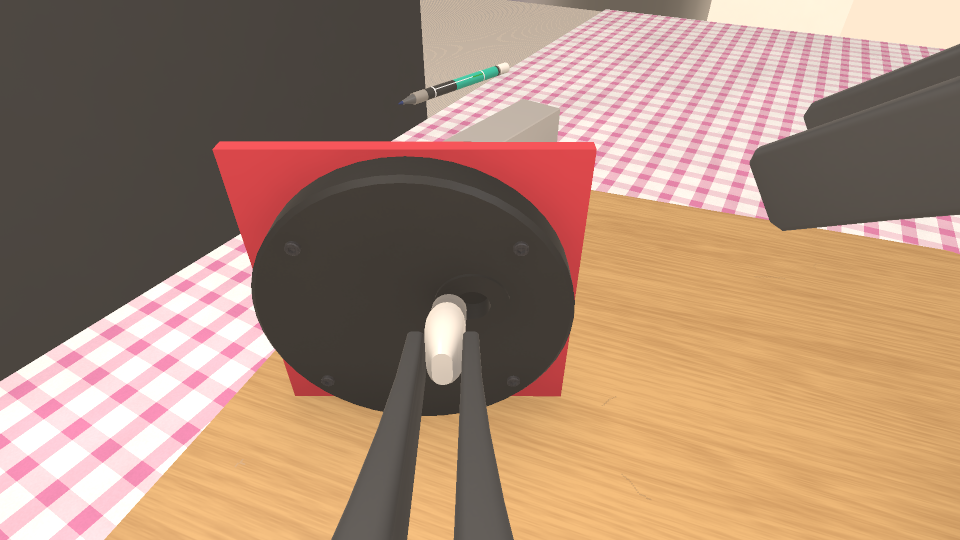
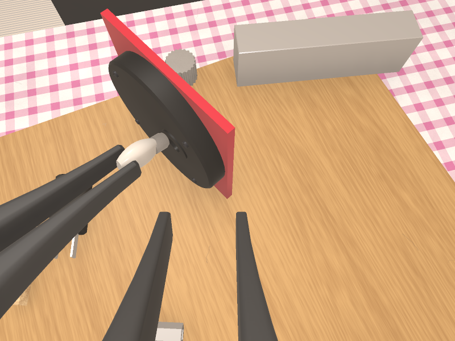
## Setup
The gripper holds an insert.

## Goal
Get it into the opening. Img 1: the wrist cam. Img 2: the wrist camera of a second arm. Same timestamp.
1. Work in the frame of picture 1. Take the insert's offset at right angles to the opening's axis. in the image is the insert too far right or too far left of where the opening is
too far left

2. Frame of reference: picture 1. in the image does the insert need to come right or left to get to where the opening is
right

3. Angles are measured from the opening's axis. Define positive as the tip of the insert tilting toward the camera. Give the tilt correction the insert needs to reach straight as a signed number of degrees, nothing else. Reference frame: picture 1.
15

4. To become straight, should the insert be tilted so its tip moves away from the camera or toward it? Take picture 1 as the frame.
It should be tilted so its tip moves toward the camera.
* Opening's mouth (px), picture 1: (472,305)
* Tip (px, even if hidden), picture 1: (449,306)
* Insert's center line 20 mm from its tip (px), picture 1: (445,340)
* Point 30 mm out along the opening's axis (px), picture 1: (470,380)
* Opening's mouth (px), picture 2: (173,145)
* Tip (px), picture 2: (165,138)
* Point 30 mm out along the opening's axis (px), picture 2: (136,175)
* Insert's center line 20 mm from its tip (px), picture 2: (139,154)
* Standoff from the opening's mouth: 1 mm
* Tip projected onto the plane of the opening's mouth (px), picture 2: (166,137)
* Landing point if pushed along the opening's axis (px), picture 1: (449,304)
